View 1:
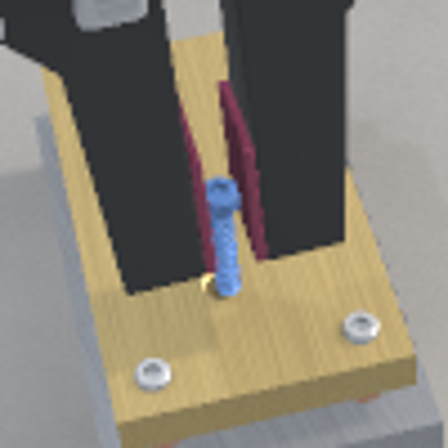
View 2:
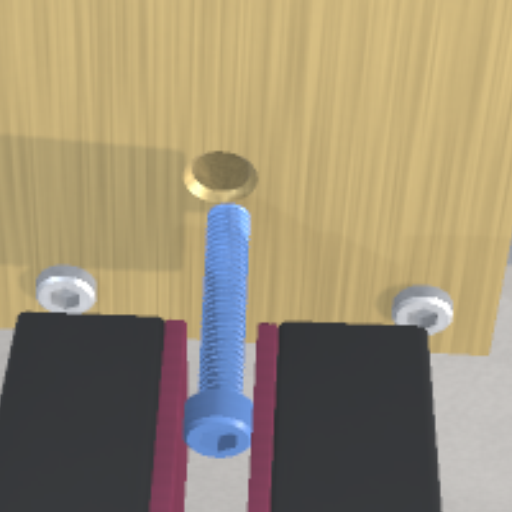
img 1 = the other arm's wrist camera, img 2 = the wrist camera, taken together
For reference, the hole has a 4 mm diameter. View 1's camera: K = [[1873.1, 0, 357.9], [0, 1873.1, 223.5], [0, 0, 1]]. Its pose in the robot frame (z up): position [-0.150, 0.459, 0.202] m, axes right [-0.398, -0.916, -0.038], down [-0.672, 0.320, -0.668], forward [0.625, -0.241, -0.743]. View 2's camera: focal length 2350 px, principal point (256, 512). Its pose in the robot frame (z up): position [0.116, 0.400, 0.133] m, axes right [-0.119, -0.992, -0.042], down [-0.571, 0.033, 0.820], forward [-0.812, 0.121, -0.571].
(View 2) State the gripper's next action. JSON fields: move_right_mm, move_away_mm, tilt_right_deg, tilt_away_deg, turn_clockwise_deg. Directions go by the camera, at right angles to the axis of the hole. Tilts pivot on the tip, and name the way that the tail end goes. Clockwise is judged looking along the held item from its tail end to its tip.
{"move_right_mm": -0.7, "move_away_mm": -2.2, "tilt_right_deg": -1, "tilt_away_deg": -3, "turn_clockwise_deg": 0}
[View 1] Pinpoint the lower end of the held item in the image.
(228, 288)
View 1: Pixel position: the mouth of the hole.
(221, 283)
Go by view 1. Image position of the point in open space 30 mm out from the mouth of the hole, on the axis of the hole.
(196, 114)
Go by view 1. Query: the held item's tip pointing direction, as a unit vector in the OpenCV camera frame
[0.01, 0.64, 0.77]
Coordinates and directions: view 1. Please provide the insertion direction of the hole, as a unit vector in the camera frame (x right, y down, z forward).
[0.04, 0.67, 0.74]
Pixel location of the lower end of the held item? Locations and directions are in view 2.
(228, 215)
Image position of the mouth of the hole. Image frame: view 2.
(220, 177)
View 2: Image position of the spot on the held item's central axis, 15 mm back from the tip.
(220, 394)
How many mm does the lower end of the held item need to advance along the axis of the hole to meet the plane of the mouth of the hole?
1 mm
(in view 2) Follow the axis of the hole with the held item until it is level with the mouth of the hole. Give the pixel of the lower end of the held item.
(229, 199)
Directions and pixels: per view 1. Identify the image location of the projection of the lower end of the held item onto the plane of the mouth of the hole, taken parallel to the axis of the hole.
(229, 295)
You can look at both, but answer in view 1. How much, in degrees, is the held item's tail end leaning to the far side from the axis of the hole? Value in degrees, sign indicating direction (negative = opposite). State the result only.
-2
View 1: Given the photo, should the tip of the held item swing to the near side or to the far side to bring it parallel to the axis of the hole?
near side
